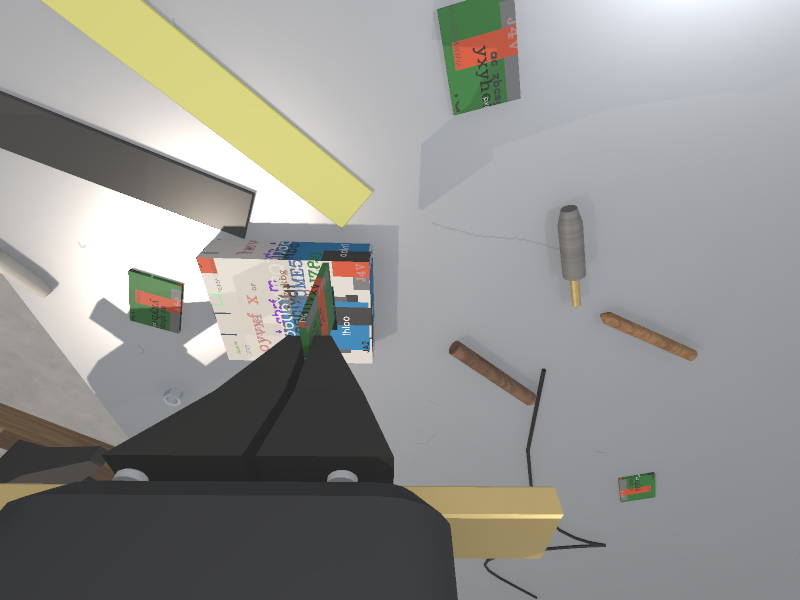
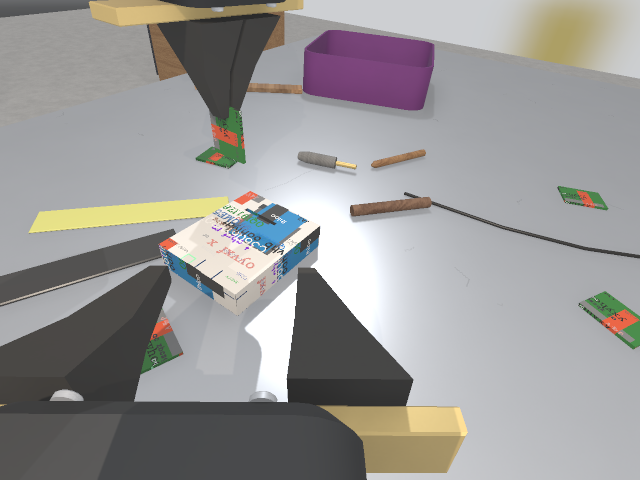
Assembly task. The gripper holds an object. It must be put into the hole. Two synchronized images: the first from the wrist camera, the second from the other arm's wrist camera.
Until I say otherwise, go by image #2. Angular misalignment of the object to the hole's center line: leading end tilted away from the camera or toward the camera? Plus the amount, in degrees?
away, 1 degree
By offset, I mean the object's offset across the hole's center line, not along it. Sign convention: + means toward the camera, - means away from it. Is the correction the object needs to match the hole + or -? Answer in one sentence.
The correction is +.
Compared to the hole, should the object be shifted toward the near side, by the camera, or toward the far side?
Toward the near side, 24 mm.
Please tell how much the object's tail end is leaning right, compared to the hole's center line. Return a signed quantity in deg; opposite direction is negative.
-1
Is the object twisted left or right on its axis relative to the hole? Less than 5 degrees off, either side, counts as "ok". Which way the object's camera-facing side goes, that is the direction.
ok
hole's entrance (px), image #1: (332, 308)
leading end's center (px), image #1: (329, 292)
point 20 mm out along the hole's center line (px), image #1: (324, 337)
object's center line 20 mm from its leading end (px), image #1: (316, 327)
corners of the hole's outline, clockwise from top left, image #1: (327, 286), (333, 286), (337, 330), (332, 329)
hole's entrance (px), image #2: (260, 216)
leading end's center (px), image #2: (230, 157)
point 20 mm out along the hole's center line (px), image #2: (259, 188)
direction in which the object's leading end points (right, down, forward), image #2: [-0.05, 0.75, 0.66]
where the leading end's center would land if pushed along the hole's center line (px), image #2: (233, 196)
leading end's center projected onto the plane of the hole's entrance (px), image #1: (340, 253)
